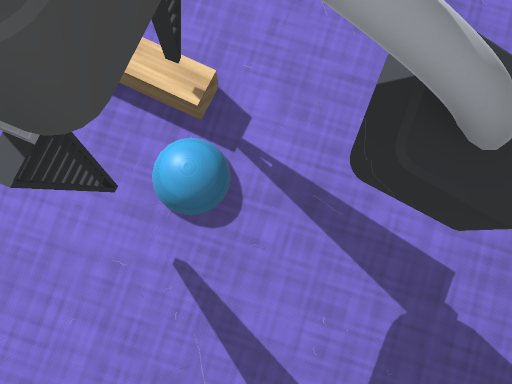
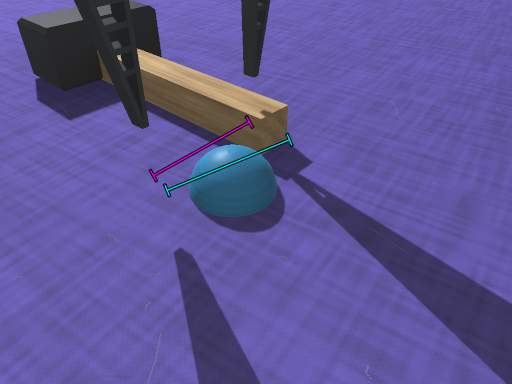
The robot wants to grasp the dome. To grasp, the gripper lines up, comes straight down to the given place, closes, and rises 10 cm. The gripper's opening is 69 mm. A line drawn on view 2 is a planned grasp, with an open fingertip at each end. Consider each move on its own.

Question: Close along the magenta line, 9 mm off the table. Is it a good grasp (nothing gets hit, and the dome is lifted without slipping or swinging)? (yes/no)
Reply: no

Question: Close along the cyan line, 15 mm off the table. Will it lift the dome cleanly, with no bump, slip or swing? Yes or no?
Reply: No

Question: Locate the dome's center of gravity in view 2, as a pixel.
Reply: (232, 175)
